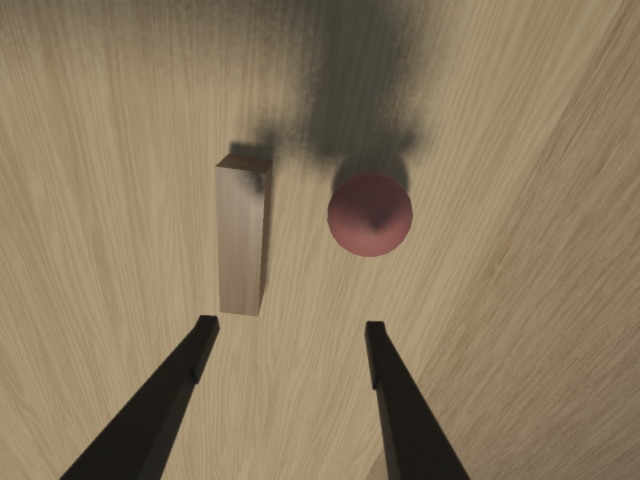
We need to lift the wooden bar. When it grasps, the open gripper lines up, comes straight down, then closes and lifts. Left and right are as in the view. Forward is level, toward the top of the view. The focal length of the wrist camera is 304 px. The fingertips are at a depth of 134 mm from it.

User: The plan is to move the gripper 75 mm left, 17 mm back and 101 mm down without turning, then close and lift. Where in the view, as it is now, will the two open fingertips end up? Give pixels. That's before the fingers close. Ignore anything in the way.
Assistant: [164, 239] and [249, 242]

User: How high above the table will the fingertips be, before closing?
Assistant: 18 mm

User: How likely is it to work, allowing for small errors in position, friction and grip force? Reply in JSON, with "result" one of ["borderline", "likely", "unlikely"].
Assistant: {"result": "unlikely"}
